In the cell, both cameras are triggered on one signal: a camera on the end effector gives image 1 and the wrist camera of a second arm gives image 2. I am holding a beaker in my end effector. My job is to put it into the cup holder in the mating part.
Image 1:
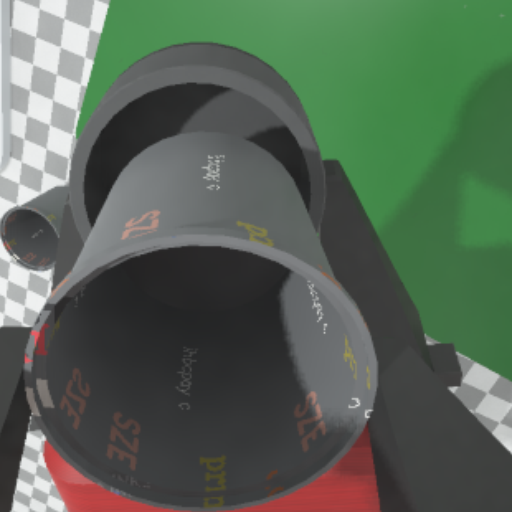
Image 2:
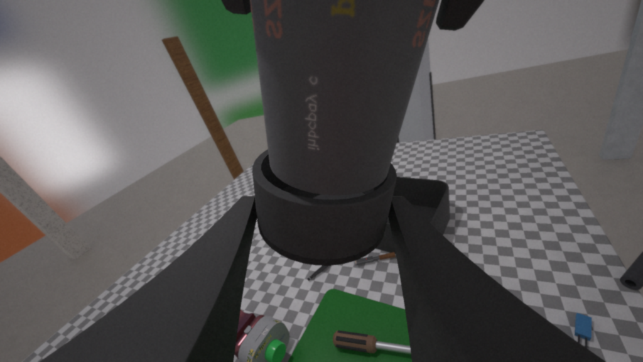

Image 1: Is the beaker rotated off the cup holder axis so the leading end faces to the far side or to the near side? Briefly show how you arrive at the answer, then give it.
Leading end at (205, 229)
50 mm back along its center line: (200, 390)
If it were straight, that would be at (193, 380)
The difference has a component of 9.6 px to the far side
At about 5.9 px/mm, that's 9.6 / 5.9 = 1.6 mm
Its back end leans asin(1.6 / 50) = 2° that way, so its leading end points to the near side
Answer: Near side
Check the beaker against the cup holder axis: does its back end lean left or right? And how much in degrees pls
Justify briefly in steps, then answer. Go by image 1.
Leading end at (205, 229)
50 mm back along its center line: (200, 390)
If it were straight, that would be at (193, 380)
The difference has a component of 7.5 px right
At about 7.35 px/mm, that's 7.5 / 7.35 = 1.0 mm
Its back end leans asin(1.0 / 50) = 1° that way, so its leading end points left
Answer: Right, 1°
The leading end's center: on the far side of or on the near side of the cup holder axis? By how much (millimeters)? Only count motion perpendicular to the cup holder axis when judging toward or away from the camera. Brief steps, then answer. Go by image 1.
Image 1: leading end at (205, 229), cup holder at (196, 199)
Image 2: leading end at (329, 161), cup holder at (324, 164)
Let g be the gap along the axis, d the offset away from image 1's camera, and s the offset to the right in image 1
s ≈ 2.2 mm
In image 1 it looks 5.7 mm out along the axis: 0.37 g + 0.93 d - 0.02 s = 5.7
In image 2 it looks 1.1 mm out along the axis: 0.89 g - 0.44 d - 0.08 s = 1.1
Solving: g = 3.7 mm, d = 4.7 mm
Answer: Far side, 4.7 mm
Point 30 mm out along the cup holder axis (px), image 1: (189, 268)
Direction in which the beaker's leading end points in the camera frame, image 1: [0.01, -0.54, 0.84]
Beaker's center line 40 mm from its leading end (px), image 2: (340, 21)
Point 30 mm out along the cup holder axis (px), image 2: (330, 75)
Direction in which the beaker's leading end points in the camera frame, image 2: [-0.06, 0.83, 0.55]
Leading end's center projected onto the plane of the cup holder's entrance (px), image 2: (328, 171)
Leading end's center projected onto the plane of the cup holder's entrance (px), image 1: (205, 221)
